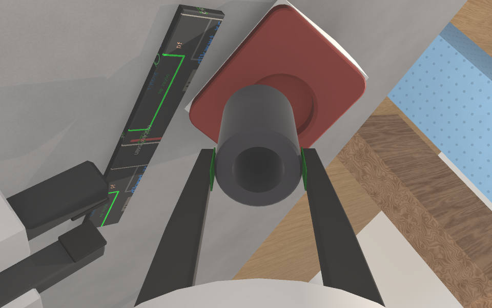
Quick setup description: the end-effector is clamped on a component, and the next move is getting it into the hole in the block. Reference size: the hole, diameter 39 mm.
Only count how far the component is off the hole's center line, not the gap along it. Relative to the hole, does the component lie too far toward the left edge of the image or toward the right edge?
It lies too far toward the left edge.
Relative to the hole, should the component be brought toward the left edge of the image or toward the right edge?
It should be brought toward the right edge.
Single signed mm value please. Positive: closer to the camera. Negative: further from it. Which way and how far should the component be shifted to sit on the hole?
-2.3
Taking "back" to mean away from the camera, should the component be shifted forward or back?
back
